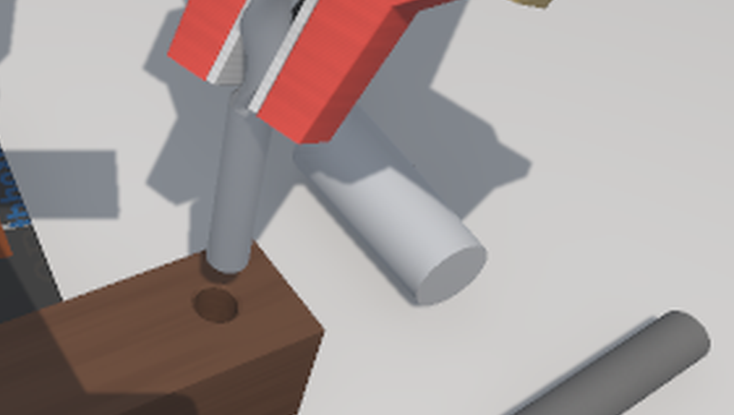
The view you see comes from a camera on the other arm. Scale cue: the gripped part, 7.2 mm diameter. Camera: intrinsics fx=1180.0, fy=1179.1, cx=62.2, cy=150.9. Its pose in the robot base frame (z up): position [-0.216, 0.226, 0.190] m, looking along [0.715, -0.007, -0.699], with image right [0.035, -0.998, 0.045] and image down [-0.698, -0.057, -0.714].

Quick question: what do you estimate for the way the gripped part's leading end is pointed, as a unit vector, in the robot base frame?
[0.00, -0.04, -1.00]

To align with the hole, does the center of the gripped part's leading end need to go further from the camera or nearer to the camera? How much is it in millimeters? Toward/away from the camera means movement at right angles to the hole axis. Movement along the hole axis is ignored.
further, 0.1 mm

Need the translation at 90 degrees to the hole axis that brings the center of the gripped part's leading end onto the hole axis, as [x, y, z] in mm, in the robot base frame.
[0.2, 0.1, 0.0]

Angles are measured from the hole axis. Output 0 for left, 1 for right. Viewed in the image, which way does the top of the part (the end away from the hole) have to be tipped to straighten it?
1
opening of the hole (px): (216, 302)
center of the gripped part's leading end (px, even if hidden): (227, 259)
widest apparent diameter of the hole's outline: 45 px
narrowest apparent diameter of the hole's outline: 34 px
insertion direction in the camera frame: [-0.05, 0.71, 0.70]
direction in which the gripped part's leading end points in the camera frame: [-0.01, 0.72, 0.70]
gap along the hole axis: 12.0 mm
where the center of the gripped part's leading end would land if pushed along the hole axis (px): (217, 303)
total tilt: 2°
